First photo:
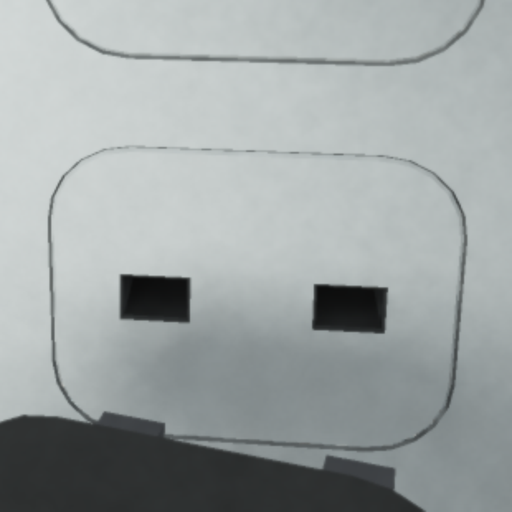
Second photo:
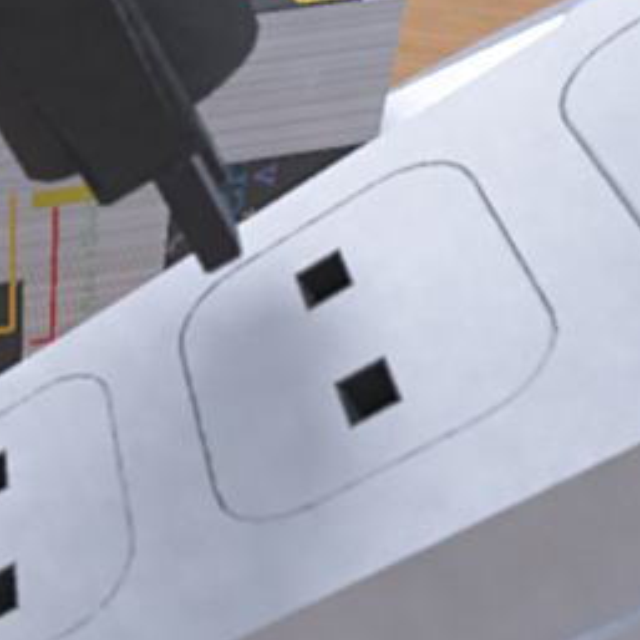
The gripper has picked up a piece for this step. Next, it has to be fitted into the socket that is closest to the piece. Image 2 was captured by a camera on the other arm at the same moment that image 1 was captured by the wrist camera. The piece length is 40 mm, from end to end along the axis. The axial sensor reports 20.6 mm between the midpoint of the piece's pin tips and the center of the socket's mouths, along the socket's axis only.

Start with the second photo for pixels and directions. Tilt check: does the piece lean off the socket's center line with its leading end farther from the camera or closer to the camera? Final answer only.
Closer

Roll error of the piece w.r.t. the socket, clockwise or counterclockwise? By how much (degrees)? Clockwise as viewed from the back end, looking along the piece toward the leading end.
0 degrees

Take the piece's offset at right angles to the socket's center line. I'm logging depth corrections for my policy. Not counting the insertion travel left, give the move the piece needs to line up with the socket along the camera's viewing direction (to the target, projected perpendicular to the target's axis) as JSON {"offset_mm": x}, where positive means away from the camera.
{"offset_mm": -0.7}

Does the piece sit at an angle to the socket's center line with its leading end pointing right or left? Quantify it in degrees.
Left, 5 degrees

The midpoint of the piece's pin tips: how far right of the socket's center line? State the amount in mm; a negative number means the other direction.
-4.2

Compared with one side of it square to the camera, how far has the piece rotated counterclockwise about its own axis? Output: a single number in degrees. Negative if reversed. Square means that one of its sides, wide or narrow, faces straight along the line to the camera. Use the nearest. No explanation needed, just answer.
-6
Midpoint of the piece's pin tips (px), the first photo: (244, 454)
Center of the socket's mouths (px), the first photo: (251, 303)
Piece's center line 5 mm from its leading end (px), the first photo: (231, 485)
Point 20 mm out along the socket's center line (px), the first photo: (247, 412)
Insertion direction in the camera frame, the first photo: [0.11, -0.27, 0.96]
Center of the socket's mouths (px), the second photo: (344, 332)
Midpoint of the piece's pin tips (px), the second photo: (217, 217)
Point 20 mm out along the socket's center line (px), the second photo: (258, 199)
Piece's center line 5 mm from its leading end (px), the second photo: (195, 176)
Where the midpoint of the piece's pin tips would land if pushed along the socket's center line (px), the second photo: (308, 352)
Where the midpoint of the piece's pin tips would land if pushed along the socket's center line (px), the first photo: (248, 336)
